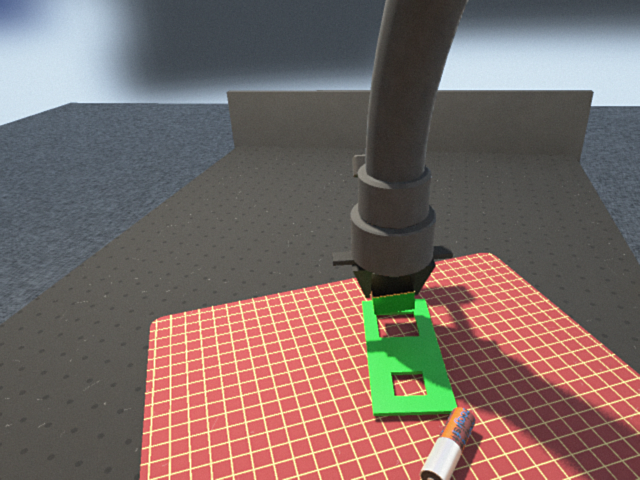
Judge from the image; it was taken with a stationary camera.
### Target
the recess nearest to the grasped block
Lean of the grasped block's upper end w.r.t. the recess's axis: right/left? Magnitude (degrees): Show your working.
Bottom at [391, 296]
20 mm back along its center line: [390, 284]
If it were straight, that would be at [391, 281]
The difference has a component of 1.1 px left
At about 0.95 px/mm, that's 1.1 / 0.95 = 1.2 mm
Its upper end leans asin(1.2 / 20) = 3° that way, so its bottom points right
=> left, 3°

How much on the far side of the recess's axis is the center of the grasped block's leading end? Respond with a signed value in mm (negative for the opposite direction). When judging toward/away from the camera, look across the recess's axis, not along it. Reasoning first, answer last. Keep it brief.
Bottom at [391, 296], recess at [397, 323]
Gap along the axis ≈ 33.4 mm
Pushed straight in, it lands at [390, 321]
Its miss has a component of 2.3 px to the far side
Scale that way ≈ 0.56 px/mm
Offset = 2.3 / 0.56 = 4.1 mm
=> 4.1

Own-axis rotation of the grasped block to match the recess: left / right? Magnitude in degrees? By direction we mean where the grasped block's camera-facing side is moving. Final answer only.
left, 3°

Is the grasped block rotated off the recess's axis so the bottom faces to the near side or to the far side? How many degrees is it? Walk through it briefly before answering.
Bottom at [391, 296]
20 mm back along its center line: [390, 284]
If it were straight, that would be at [391, 281]
The difference has a component of 2.7 px to the near side
At about 0.52 px/mm, that's 2.7 / 0.52 = 5.2 mm
Its upper end leans asin(5.2 / 20) = 15° that way, so its bottom points to the far side
=> far side, 15°
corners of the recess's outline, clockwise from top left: [375, 312], [413, 311], [420, 336], [379, 337]
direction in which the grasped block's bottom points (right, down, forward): [0.14, 0.73, 0.67]
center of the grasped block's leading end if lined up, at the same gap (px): [397, 299]
